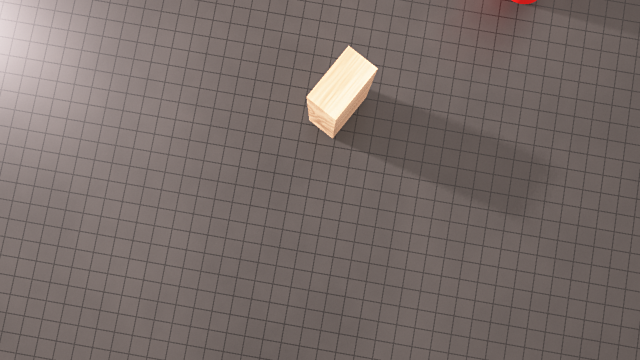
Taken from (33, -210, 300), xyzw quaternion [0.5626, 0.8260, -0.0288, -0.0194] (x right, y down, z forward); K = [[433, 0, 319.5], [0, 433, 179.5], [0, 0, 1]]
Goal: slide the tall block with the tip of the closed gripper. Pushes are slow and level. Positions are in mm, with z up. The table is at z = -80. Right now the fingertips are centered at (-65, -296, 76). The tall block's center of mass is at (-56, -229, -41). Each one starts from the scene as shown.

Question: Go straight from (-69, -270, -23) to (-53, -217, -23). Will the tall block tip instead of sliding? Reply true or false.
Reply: true

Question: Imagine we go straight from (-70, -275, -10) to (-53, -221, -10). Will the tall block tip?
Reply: Yes.
